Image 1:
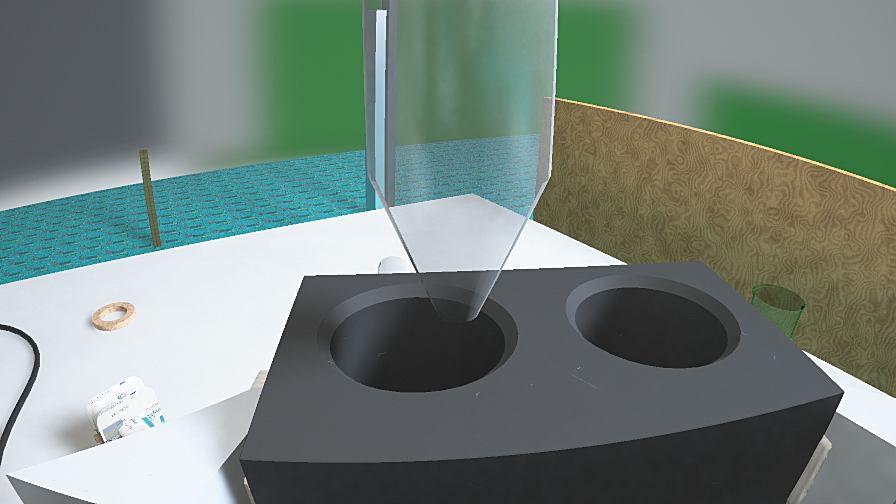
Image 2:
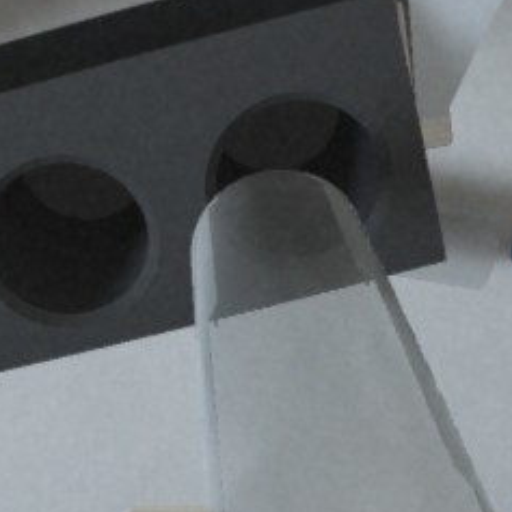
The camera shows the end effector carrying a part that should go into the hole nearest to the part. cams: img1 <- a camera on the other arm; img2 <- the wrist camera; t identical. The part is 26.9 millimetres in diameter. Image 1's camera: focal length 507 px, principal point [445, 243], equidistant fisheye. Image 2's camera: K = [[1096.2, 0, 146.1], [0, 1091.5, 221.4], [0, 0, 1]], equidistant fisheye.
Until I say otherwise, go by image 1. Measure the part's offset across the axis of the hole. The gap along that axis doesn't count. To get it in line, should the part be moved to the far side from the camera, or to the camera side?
To the camera side, 0.7 mm.

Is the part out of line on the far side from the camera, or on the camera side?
On the far side from the camera, 0.7 mm.

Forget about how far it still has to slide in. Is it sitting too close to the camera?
No

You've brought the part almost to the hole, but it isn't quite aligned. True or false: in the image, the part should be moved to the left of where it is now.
True
